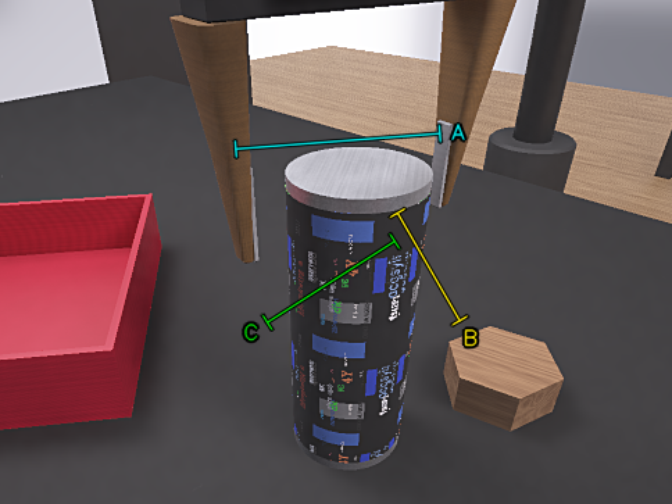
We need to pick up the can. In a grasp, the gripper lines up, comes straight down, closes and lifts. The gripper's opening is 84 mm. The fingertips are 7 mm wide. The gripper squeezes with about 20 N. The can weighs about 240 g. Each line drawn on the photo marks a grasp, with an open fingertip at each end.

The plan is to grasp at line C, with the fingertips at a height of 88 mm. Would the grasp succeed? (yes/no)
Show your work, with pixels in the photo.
Open fingertips: [267, 322] and [394, 241]
Way in: clear.
The fingers overlap it by 46 mm from their tips.
Width at the pads: 52 mm
Once gripped, the pads press on it about 5° from head-on.
Weight: about 240 g
Center of mass: [351, 320], 5 mm horizontally from the middle of where it's gripped
The pads can hold that.
Answer: yes
